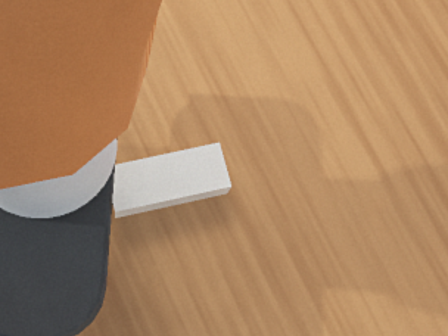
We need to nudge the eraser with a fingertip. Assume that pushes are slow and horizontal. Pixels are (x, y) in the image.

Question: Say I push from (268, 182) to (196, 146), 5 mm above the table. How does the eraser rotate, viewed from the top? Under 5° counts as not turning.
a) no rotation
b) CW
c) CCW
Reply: c
